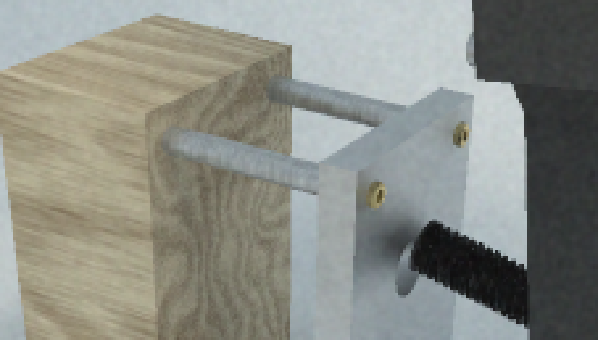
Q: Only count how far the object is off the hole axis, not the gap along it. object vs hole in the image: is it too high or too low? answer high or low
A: high
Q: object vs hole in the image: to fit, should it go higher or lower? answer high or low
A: low
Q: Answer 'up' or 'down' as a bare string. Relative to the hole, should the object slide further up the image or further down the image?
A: down
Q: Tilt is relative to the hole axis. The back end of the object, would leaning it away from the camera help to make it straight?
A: No
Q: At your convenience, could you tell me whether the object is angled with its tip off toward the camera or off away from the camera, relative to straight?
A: Toward
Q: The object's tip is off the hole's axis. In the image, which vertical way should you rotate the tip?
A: Down
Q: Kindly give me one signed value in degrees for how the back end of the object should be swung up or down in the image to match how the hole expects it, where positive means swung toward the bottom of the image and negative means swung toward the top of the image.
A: -11°
